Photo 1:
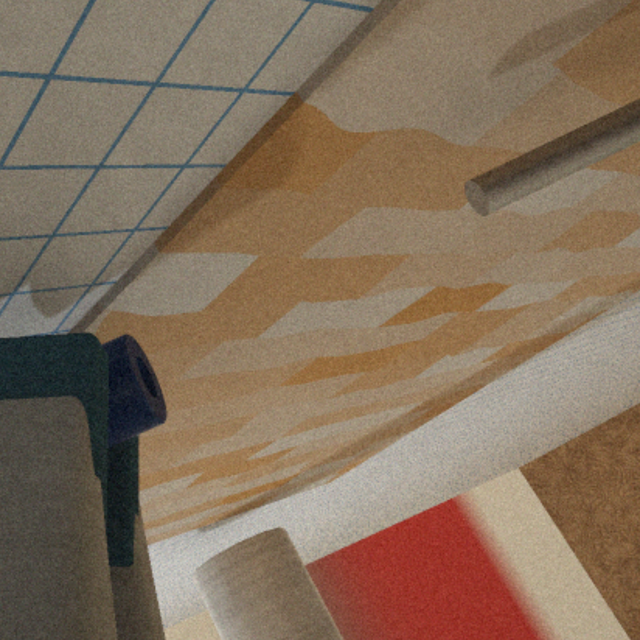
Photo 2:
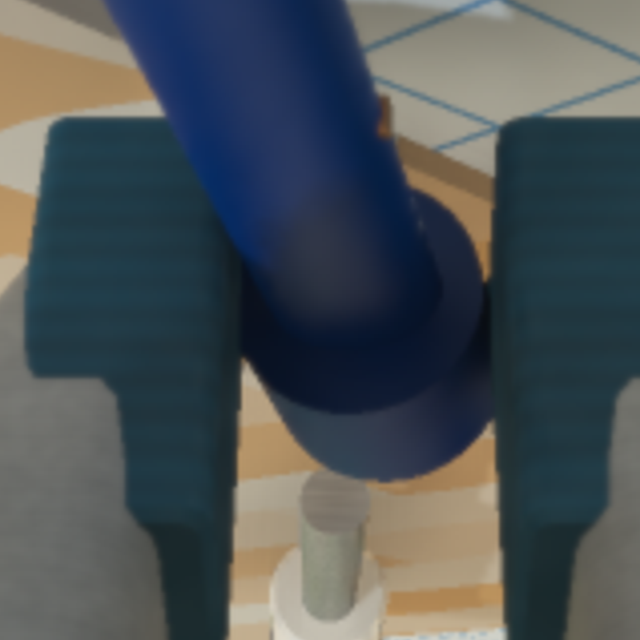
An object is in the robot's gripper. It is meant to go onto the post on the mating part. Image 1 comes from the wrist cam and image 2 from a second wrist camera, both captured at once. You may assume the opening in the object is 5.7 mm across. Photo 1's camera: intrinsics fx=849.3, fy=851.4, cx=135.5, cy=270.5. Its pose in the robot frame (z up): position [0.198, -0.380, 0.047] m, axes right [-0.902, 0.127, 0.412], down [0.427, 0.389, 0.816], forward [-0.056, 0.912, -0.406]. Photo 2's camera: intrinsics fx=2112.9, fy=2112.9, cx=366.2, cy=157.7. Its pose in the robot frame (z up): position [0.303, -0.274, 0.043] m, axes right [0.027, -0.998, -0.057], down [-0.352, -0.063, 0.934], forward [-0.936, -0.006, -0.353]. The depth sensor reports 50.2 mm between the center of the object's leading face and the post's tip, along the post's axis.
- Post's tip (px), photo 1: x=476, y=198
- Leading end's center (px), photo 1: x=146, y=377
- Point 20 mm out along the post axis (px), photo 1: x=343, y=262
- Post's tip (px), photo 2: x=335, y=500
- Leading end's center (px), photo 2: x=390, y=371
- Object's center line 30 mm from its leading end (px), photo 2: x=270, y=99
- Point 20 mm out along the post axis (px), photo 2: x=339, y=439
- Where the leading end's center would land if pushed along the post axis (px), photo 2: x=364, y=545
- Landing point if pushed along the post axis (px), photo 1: x=495, y=209
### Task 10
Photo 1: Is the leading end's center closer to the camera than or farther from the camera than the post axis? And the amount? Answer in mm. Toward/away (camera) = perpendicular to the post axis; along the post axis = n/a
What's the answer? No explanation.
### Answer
Closer, 3.2 mm
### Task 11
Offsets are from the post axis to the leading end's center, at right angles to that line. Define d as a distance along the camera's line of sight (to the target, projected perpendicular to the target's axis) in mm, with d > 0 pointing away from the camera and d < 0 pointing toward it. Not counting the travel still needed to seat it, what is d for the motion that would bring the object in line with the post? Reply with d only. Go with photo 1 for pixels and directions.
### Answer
3.2
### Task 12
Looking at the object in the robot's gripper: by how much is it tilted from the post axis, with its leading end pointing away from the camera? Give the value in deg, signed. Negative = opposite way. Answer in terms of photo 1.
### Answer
-13
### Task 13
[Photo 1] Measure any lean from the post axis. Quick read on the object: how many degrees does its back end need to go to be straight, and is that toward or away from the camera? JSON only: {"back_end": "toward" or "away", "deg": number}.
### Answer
{"back_end": "toward", "deg": 13}
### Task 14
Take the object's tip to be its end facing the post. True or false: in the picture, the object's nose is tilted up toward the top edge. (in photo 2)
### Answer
False
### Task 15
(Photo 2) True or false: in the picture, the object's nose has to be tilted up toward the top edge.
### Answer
True
